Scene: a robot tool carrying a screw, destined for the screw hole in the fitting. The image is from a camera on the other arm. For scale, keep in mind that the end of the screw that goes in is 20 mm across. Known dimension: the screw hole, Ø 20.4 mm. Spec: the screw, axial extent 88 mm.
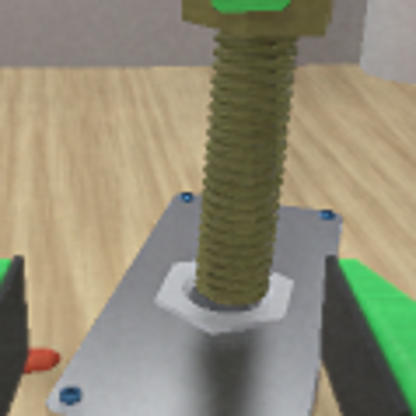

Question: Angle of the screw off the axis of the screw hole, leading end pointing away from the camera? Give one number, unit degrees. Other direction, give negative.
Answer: -1
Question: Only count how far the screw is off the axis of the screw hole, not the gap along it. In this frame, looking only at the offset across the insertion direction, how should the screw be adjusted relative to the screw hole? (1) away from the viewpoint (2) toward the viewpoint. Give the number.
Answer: 1
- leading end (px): [231, 288]
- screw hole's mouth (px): [226, 289]
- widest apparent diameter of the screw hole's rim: 73 px
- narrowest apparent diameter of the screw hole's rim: 37 px
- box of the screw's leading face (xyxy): [197, 271, 266, 306]
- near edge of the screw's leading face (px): [230, 305]
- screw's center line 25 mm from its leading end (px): [240, 201]
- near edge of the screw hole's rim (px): [224, 308]
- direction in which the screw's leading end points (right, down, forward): [-0.05, 0.88, 0.46]
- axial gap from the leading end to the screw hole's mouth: 6.8 mm
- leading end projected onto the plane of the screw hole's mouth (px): [230, 309]
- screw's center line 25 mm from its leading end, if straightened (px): [237, 201]
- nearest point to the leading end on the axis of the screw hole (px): [227, 268]
